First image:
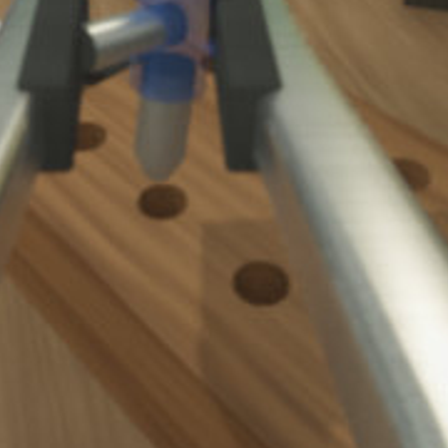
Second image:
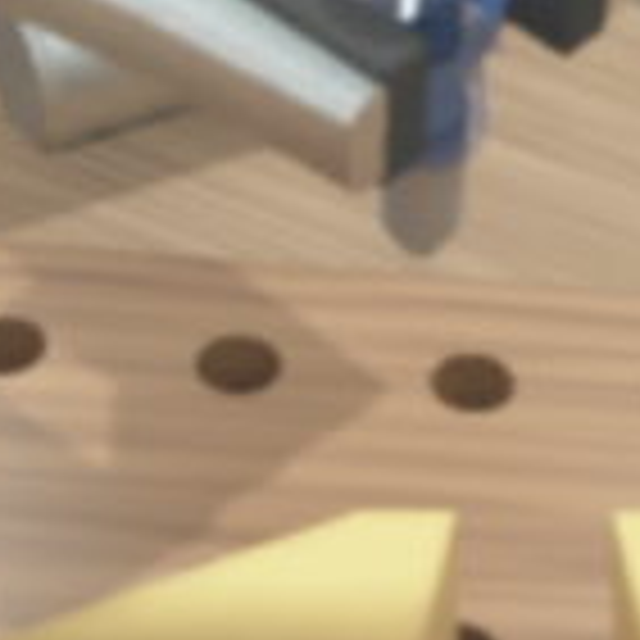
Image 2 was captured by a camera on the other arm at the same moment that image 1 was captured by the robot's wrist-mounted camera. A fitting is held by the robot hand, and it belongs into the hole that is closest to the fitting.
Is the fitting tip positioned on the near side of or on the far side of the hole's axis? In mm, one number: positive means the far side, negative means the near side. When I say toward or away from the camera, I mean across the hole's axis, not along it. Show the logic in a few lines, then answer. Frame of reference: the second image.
The second image: bottom at [420, 242], hole at [472, 383]
The first image: bottom at [157, 174], hole at [162, 201]
Let g be the gap along the axis, d the offset away from the second image's camera, and s the offset to the right in the second image
s ≈ -5.8 mm
In the second image it looks 12.5 mm out along the axis: 0.72 g + 0.69 d + 0.01 s = 12.5
In the first image it looks 3.9 mm out along the axis: 0.73 g - 0.41 d + 0.54 s = 3.9
Solving: g = 12.5 mm, d = 5.1 mm
So: +5.1

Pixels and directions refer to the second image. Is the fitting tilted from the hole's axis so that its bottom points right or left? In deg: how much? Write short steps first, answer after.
Bottom at [420, 242]
20 mm back along its center line: [424, 87]
If it were straight, that would be at [431, 60]
The difference has a component of 5.0 px left
At about 11.81 px/mm, that's 5.0 / 11.81 = 0.4 mm
Its top leans asin(0.4 / 20) = 1° that way, so its bottom points right
So: Right, 1°

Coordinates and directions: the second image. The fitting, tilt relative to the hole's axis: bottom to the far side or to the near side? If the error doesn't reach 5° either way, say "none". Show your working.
Bottom at [420, 242]
20 mm back along its center line: [424, 87]
If it were straight, that would be at [431, 60]
The difference has a component of 23.9 px to the near side
At about 7.14 px/mm, that's 23.9 / 7.14 = 3.3 mm
Its top leans asin(3.3 / 20) = 9° that way, so its bottom points to the far side
So: Far side
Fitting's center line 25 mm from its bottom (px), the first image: [174, 23]
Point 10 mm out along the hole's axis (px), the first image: [159, 152]
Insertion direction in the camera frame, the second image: [-0.08, 0.64, 0.76]
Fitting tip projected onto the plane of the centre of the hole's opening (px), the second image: [414, 341]
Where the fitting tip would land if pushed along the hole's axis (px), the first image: [161, 237]
